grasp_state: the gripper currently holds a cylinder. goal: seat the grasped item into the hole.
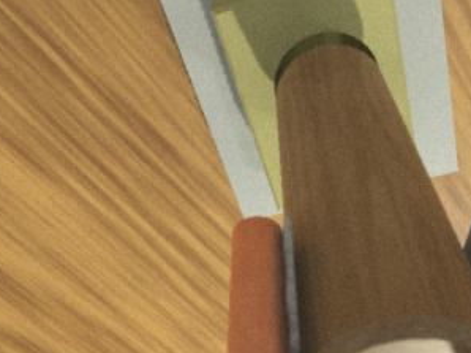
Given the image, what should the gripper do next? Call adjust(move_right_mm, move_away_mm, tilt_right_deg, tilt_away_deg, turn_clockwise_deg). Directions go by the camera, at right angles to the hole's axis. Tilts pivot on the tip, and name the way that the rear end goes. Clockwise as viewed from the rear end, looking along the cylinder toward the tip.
adjust(0.0, 0.0, 0, 0, 0)
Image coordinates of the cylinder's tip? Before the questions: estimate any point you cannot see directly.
x=329, y=95
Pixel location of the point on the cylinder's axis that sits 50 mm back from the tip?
x=355, y=198
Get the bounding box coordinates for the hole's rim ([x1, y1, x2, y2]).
[274, 32, 380, 131]
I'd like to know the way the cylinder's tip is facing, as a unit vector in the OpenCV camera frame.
[0.00, -0.59, 0.81]
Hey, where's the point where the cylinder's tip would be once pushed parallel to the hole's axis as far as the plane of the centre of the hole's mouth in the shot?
x=326, y=84
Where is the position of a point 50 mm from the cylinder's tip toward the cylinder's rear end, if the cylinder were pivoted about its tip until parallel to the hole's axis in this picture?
x=355, y=197
